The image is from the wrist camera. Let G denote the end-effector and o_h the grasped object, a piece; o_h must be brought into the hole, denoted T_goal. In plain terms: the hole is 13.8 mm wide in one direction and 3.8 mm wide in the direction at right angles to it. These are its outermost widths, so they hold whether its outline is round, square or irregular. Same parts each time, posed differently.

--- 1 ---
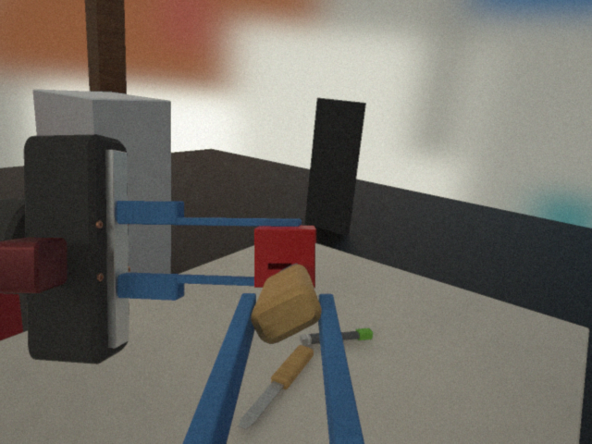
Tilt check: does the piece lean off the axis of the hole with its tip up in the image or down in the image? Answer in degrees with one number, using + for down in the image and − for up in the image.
3
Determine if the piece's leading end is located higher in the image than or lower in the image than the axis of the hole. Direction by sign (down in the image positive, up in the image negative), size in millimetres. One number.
0.4
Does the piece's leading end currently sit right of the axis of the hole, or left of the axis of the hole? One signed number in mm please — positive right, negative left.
5.0
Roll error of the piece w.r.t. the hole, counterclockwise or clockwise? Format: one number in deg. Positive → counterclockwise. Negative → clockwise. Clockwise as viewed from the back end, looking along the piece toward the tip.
27
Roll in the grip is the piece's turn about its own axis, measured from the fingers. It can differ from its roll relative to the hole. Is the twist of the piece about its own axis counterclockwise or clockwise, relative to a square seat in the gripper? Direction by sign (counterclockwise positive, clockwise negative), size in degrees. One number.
27
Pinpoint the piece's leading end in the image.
[288, 267]
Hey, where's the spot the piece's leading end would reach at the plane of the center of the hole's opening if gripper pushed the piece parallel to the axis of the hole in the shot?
[288, 267]
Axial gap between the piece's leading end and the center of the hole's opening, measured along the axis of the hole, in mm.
Can't tell exactly when looking along the axis: probably 0 to 10 mm. A look from the side would help.

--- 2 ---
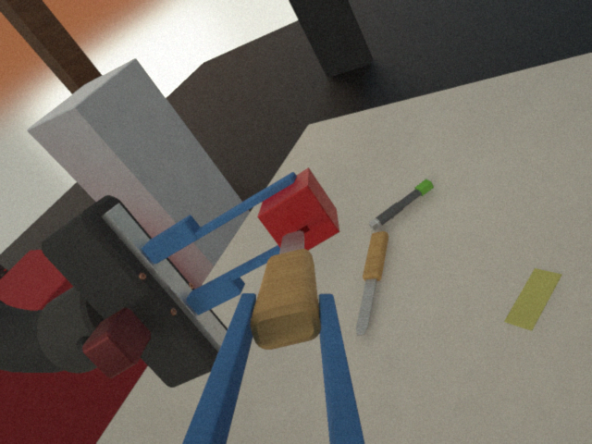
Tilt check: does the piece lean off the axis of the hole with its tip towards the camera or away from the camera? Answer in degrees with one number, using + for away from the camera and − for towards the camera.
11
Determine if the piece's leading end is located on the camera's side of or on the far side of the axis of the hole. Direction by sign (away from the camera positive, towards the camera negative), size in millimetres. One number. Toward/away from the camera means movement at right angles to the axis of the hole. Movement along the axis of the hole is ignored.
-3.2
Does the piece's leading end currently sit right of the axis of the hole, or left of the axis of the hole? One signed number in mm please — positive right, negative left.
-2.9
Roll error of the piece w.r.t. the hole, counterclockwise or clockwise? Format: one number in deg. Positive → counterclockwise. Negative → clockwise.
-20
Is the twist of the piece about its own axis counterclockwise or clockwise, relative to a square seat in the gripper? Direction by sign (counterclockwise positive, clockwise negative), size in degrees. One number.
14
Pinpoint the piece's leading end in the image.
[293, 232]
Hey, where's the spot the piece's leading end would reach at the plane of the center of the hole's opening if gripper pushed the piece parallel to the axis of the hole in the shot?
[294, 227]
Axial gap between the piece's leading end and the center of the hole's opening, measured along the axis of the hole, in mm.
7.5 mm

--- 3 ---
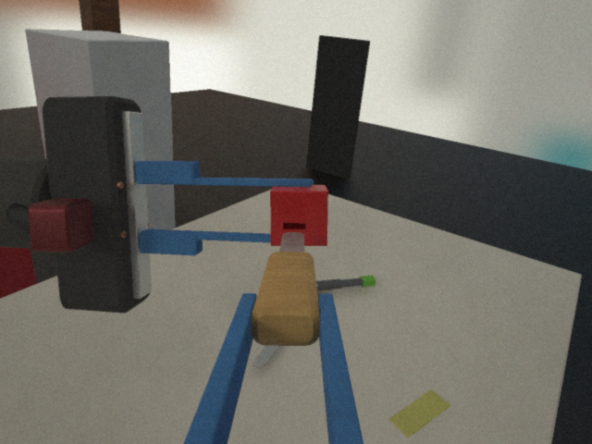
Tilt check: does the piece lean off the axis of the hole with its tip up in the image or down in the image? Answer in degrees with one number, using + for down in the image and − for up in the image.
0
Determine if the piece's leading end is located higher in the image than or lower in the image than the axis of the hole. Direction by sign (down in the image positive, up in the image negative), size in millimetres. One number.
0.0
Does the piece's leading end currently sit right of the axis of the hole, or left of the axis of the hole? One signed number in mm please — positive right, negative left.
0.0
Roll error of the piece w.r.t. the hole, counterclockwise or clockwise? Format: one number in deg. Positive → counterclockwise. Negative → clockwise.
0
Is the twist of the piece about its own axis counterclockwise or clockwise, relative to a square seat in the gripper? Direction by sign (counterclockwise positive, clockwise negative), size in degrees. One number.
0
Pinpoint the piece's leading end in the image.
[293, 232]
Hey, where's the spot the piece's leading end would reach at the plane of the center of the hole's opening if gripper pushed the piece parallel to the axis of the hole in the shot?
[294, 226]
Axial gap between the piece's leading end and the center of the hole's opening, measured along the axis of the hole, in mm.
Can't tell exactly when looking along the axis: probably 2 to 29 mm. A look from the side would help.

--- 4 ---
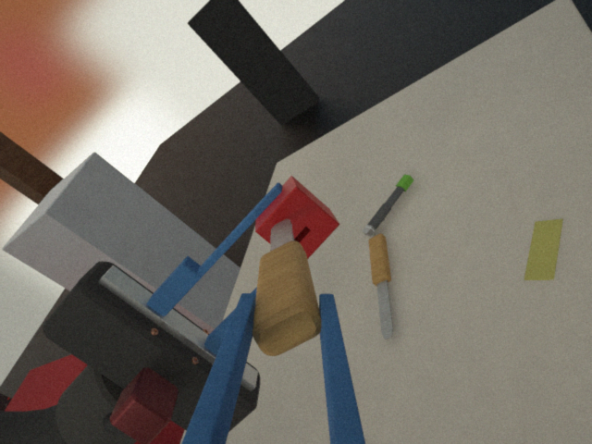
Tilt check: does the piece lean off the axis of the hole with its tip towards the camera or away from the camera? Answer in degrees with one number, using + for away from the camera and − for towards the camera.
2
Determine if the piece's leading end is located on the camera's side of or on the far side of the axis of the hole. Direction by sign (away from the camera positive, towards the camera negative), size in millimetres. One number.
-11.4
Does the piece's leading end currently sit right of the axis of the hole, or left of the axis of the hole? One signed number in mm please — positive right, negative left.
-8.8
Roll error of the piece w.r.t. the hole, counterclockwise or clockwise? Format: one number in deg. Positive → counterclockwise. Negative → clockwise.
-20
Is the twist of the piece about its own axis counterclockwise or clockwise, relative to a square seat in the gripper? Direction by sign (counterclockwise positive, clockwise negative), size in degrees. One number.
28
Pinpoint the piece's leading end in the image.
[280, 222]
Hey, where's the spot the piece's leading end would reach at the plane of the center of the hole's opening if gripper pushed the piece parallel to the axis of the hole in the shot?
[280, 221]
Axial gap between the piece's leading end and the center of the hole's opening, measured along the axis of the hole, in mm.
1.7 mm

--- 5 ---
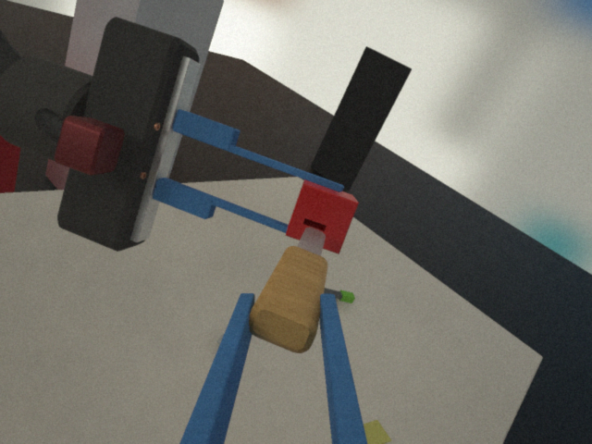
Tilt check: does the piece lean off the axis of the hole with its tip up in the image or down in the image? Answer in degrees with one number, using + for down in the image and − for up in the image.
-1
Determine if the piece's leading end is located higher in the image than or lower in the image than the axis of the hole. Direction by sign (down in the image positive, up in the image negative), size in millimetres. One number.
-0.7
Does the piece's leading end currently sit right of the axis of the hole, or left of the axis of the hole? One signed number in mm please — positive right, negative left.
0.8
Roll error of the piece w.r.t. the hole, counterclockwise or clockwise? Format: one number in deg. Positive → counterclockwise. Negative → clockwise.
-2
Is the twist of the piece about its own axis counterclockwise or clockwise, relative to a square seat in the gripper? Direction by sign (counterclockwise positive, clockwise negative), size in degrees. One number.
-21
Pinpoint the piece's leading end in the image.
[316, 230]
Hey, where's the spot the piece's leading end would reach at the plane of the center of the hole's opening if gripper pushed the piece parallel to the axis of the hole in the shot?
[315, 223]
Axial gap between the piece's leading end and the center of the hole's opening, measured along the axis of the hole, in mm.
Can't tell exactly when looking along the axis: probably 1 to 29 mm. A look from the side would help.

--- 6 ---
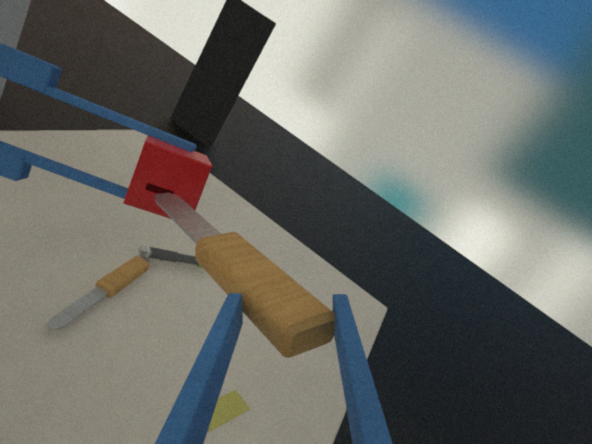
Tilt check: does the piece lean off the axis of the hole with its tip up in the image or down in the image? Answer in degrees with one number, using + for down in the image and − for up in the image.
-7
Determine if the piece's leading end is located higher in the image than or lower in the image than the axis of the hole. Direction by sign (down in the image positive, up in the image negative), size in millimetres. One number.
1.1
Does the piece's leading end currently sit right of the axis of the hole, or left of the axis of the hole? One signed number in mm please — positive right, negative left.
1.1
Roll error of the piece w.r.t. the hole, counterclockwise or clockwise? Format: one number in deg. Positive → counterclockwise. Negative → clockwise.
22
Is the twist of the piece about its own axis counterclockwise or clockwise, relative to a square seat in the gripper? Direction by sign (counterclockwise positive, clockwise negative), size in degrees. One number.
-5
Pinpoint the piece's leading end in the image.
[162, 194]
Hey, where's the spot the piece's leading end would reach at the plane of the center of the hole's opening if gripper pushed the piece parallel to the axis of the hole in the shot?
[162, 192]
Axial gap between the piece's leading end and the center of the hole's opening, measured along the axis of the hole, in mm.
Can't tell exactly when looking along the axis: probably 0 to 11 mm. A look from the side would help.
